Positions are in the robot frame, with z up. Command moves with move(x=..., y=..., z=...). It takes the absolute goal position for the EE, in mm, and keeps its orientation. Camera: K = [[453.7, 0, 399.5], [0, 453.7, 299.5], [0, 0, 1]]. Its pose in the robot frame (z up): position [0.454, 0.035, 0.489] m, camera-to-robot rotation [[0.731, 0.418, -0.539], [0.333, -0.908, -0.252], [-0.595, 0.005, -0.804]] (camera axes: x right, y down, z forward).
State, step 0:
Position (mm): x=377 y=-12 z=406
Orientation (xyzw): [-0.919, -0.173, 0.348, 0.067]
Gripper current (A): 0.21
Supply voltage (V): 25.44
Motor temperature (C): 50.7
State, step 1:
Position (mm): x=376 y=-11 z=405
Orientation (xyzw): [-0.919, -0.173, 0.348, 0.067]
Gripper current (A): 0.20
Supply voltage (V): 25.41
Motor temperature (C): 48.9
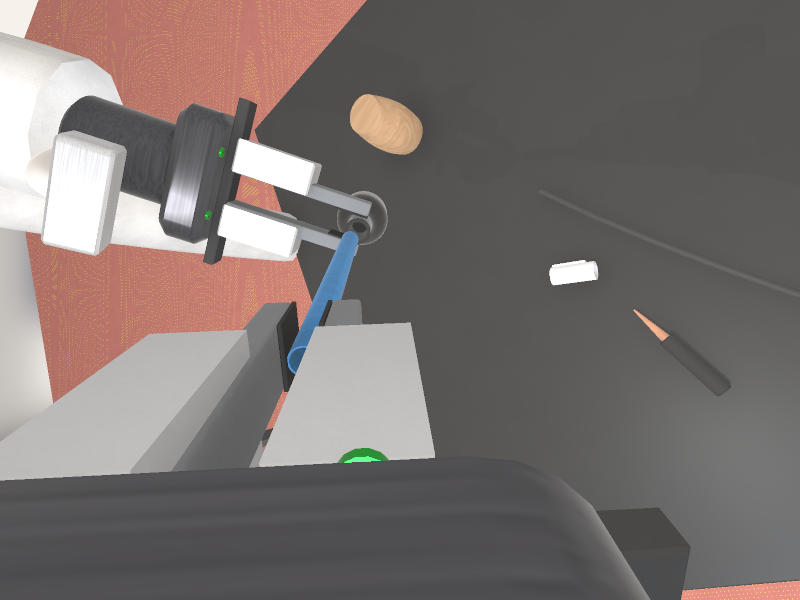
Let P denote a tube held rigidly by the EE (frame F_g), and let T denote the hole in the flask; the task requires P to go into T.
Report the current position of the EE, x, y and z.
x=376 y=-11 z=405
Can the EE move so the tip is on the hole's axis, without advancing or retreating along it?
move(x=378, y=-10, z=404)
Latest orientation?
[-0.919, -0.173, 0.348, 0.067]
